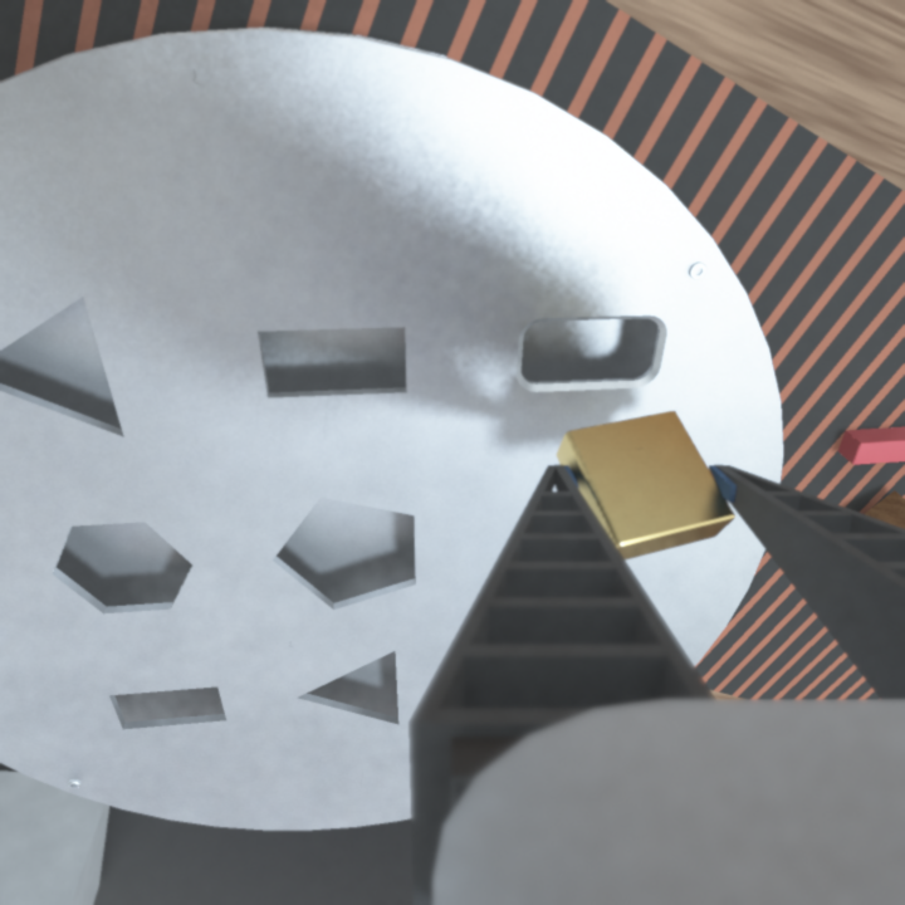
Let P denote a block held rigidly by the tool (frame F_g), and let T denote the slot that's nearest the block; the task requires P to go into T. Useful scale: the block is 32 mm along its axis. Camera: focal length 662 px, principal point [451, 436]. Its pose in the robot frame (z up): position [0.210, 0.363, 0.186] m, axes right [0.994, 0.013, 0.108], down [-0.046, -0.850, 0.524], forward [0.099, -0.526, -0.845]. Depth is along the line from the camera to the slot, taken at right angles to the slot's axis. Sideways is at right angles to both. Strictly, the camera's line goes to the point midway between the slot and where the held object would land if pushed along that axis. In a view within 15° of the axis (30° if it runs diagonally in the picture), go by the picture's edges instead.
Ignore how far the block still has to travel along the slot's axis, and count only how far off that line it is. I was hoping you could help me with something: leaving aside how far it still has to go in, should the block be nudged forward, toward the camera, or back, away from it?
forward
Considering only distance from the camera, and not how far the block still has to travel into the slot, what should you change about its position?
Move it closer to the camera
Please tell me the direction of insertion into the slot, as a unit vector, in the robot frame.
[0.00, 0.00, -1.00]
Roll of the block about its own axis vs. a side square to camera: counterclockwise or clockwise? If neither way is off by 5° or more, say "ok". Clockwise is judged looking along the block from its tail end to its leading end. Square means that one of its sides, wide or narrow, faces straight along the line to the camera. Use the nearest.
clockwise
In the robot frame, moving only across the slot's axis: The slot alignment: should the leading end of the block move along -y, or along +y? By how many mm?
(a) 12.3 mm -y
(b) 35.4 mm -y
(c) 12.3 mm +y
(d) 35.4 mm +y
c
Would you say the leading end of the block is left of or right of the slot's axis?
left
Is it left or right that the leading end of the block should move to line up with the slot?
right
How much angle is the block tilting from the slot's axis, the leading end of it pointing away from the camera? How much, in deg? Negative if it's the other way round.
-27
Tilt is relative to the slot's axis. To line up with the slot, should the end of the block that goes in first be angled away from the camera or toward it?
away
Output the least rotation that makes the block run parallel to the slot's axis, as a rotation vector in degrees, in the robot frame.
[-25, -12, 0]
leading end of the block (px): [615, 432]
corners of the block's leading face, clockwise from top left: [566, 431], [674, 409], [659, 433], [556, 454]
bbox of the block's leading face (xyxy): [556, 409, 674, 454]
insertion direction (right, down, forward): [-0.11, -0.52, 0.84]
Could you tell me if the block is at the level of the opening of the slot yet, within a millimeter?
no
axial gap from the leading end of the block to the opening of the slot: 22.0 mm
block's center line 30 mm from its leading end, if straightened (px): [657, 501]
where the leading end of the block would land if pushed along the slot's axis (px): [591, 392]
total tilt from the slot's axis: 28°
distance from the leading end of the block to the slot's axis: 12.4 mm
